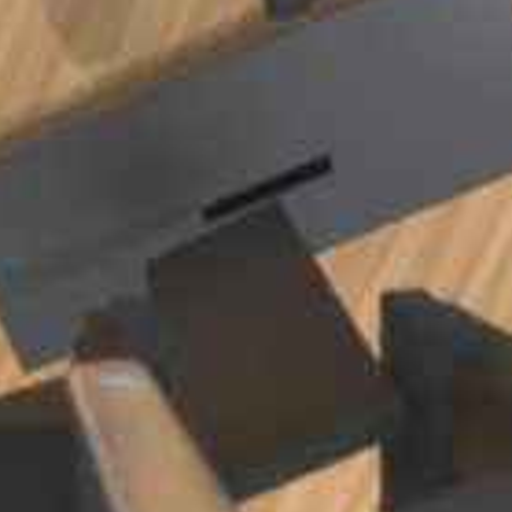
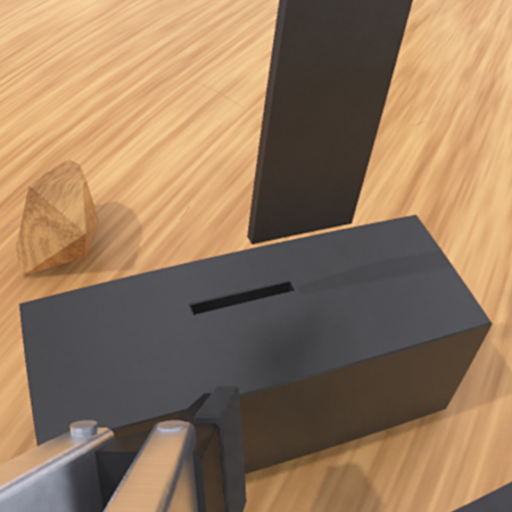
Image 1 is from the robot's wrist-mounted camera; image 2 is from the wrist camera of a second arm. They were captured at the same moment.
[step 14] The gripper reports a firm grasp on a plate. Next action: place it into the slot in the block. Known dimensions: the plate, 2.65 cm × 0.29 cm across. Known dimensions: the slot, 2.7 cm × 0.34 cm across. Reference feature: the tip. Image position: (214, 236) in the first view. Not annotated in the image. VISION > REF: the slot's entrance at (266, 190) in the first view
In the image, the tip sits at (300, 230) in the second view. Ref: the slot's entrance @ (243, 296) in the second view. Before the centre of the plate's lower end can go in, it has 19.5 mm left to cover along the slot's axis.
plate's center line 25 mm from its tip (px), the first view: (225, 273)
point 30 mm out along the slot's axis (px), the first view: (299, 217)
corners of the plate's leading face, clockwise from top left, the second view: (246, 237), (346, 217), (351, 224), (251, 245)
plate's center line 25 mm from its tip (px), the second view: (319, 142)
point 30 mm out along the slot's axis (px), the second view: (245, 208)
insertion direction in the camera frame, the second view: [-0.07, 0.60, 0.79]
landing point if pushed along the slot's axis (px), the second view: (294, 284)
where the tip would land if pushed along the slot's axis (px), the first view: (200, 217)

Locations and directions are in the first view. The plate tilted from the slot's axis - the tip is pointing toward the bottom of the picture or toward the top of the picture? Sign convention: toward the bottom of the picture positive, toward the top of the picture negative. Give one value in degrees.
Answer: -2

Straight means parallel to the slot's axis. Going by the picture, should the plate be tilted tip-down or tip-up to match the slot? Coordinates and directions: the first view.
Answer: tip-down

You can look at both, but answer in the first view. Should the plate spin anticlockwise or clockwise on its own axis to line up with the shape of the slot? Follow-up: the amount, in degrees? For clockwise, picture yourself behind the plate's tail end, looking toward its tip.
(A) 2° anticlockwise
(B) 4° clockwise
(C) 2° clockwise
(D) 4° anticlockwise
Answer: B

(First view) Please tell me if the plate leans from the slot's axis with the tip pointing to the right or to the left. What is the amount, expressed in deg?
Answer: 4° right

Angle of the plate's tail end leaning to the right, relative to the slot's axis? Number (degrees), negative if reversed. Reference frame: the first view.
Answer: -4

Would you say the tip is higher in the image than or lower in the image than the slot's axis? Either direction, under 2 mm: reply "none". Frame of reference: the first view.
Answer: lower

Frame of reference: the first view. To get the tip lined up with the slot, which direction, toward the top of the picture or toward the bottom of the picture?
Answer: up

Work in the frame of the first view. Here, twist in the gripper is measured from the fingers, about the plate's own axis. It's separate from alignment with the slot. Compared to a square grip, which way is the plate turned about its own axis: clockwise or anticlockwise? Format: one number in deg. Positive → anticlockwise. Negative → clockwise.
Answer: 26

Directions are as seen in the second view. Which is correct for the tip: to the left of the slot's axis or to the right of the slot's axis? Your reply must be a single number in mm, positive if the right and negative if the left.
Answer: 13

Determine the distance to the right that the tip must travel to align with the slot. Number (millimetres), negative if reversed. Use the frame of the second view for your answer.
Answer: -13

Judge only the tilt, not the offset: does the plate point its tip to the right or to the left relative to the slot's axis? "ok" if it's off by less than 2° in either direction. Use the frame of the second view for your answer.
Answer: left

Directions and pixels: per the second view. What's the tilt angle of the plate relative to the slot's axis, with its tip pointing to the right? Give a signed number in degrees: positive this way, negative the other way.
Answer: -4
